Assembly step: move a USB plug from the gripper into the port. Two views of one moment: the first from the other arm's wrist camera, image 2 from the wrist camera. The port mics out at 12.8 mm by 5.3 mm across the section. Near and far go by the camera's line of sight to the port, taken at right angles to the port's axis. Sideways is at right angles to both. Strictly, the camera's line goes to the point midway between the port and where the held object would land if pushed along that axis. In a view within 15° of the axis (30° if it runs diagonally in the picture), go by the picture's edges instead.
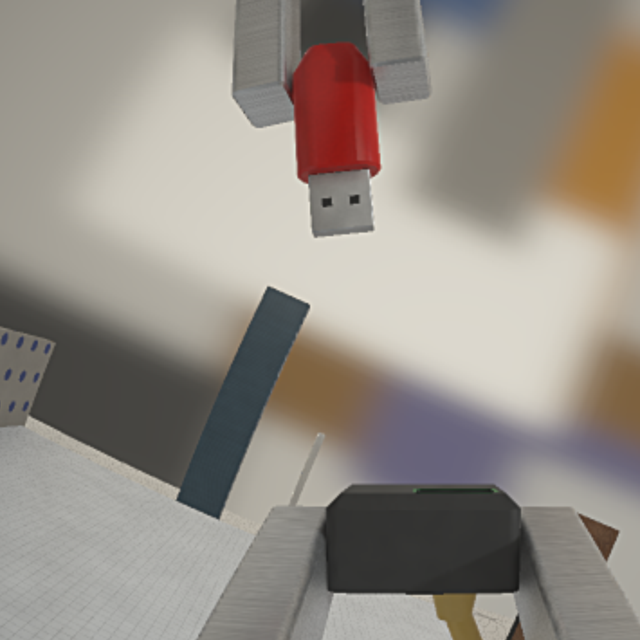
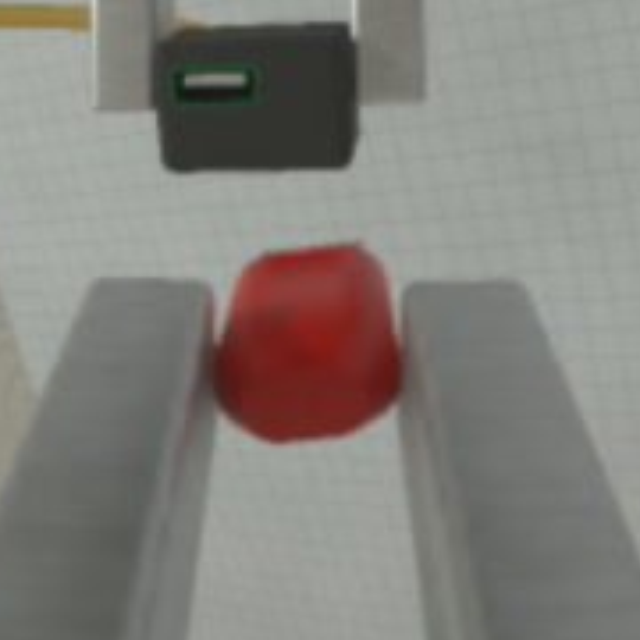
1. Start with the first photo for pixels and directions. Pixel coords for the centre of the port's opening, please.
(455, 490)

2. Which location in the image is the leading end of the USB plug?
(343, 232)

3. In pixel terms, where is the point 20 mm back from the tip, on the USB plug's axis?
(336, 138)

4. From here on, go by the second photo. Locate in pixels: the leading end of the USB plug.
(313, 263)

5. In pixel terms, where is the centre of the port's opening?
(213, 86)

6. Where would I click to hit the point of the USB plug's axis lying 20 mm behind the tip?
(310, 320)

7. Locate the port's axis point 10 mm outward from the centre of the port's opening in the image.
(200, 101)

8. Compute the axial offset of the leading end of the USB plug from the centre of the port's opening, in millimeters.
48

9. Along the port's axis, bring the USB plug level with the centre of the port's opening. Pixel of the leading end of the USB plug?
(350, 147)

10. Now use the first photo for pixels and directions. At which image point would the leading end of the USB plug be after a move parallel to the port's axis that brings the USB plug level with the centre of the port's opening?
(339, 484)

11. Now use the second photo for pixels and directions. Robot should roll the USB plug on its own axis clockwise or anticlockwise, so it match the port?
clockwise

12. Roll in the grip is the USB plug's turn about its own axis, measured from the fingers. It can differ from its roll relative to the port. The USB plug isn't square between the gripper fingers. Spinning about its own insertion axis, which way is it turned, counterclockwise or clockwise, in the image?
counterclockwise

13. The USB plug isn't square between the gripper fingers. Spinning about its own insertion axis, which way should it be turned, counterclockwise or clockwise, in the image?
clockwise

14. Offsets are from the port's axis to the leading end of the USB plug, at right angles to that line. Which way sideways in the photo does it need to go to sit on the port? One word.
left

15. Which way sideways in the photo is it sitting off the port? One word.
right

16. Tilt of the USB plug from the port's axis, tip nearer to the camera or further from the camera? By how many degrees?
8° further

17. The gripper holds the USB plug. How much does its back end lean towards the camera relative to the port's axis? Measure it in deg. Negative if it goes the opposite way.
8

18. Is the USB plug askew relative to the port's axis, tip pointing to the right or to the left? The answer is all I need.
Left

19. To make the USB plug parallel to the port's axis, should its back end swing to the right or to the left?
Left

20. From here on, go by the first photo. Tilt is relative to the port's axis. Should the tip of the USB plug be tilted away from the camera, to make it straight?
No

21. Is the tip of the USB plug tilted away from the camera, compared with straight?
Yes
